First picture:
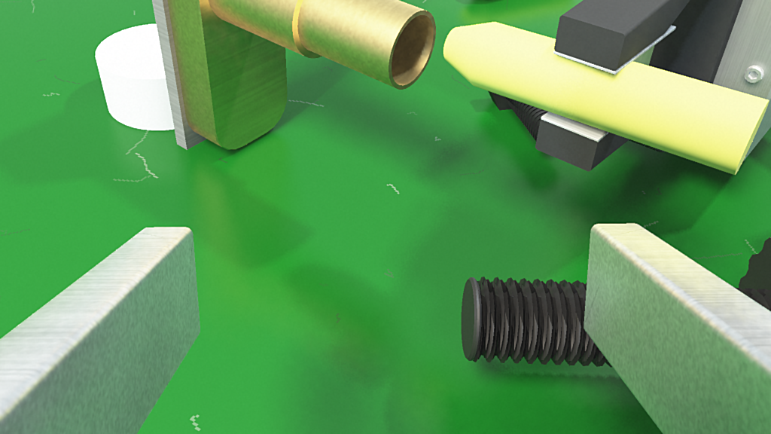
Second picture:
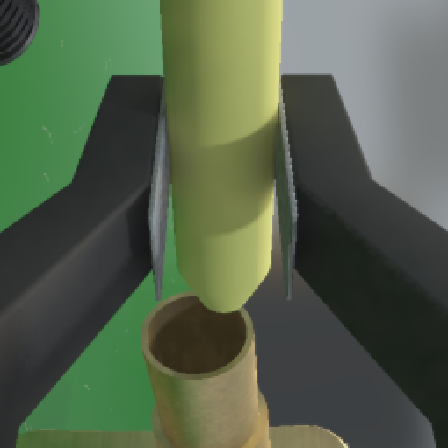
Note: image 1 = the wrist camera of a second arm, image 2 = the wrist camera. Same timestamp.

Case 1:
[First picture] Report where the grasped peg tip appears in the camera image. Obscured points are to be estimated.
(452,44)

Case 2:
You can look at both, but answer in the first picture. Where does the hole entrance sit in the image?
(413,50)

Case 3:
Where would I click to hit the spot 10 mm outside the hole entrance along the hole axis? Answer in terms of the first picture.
(444,63)

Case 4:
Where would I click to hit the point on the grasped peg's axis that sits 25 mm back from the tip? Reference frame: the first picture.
(544,73)

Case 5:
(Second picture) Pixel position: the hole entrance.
(196,333)

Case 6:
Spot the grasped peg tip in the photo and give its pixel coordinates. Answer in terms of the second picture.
(223,294)

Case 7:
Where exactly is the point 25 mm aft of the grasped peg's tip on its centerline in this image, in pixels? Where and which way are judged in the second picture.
(222,193)

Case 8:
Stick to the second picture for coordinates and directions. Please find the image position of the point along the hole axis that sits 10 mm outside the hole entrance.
(191,300)

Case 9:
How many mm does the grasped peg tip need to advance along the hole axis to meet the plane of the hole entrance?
11.5 mm

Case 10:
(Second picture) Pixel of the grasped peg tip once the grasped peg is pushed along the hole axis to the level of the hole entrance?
(227,332)

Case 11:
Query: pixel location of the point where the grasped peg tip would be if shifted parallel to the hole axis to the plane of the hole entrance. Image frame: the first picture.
(415,30)

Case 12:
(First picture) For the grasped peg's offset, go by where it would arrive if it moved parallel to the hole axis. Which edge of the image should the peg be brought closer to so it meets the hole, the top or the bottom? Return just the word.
bottom

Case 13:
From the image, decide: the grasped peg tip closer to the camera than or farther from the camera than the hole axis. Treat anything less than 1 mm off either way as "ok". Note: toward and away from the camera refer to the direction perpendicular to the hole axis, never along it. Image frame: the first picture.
Closer

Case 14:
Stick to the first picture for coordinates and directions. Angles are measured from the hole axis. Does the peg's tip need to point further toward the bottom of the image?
No

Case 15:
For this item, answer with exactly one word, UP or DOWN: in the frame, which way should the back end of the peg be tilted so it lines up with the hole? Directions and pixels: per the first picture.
DOWN

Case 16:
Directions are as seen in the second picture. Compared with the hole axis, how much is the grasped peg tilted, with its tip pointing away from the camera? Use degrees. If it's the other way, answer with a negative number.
1

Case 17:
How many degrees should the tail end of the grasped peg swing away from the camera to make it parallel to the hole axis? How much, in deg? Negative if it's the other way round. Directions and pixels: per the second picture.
1
